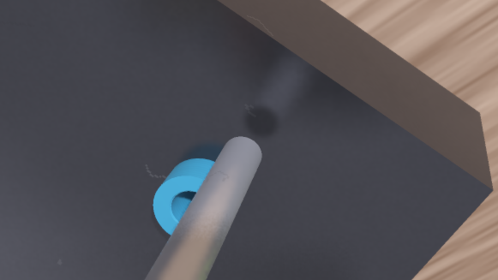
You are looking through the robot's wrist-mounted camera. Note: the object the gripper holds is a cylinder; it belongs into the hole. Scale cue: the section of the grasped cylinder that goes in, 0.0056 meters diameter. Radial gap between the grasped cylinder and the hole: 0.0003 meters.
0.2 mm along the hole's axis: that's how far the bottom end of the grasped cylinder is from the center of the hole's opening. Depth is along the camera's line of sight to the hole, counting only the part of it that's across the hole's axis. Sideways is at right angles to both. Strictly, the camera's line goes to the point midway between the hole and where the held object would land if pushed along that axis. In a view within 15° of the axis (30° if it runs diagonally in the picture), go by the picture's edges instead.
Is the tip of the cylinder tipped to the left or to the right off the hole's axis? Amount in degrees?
left, 1 degree
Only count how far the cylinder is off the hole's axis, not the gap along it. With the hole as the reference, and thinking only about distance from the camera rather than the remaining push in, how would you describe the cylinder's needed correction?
Further from the camera
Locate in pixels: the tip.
[242, 154]
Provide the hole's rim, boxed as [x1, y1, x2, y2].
[170, 191, 211, 228]
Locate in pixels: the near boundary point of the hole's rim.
[200, 195]
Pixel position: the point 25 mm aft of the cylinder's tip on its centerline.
[183, 266]
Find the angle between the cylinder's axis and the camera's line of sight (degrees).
32 degrees
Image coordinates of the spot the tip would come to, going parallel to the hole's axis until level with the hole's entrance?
[242, 153]
